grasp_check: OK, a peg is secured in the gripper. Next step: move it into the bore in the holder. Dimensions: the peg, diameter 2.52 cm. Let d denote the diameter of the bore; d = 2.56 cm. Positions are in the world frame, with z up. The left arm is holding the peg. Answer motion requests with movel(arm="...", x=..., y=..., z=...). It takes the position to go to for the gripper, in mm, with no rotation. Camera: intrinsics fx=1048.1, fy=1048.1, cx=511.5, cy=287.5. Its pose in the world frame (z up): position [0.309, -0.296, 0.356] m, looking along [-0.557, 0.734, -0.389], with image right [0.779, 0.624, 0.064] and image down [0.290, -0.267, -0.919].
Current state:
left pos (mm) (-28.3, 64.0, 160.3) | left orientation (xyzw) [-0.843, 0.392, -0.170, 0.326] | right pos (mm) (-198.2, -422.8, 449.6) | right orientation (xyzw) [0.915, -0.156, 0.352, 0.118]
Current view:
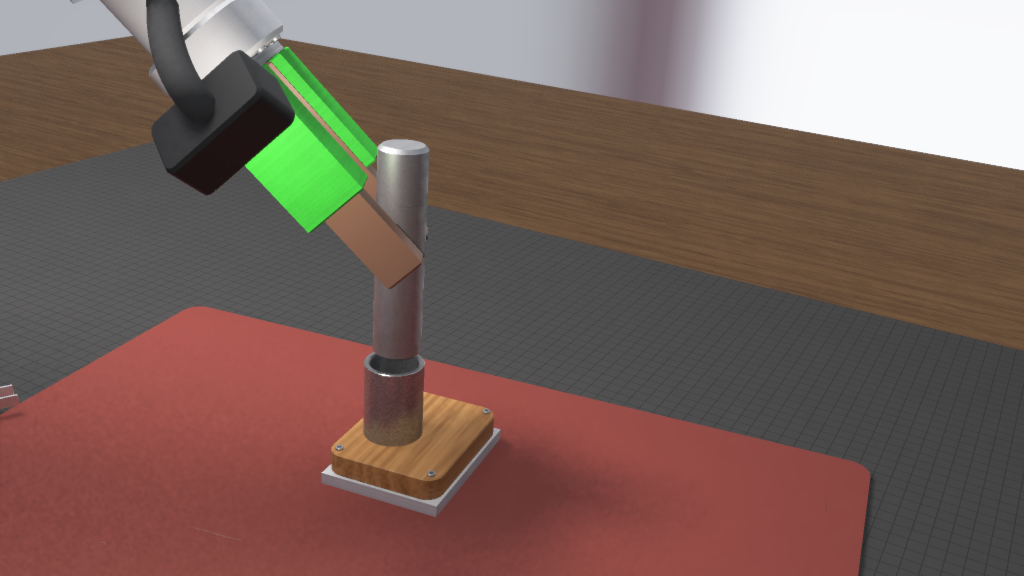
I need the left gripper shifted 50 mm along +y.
movel(arm="left", x=-28.3, y=114.0, z=160.3)
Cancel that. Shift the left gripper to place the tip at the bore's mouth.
movel(arm="left", x=-26.9, y=60.9, z=156.4)
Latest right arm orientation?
[0.915, -0.156, 0.352, 0.118]
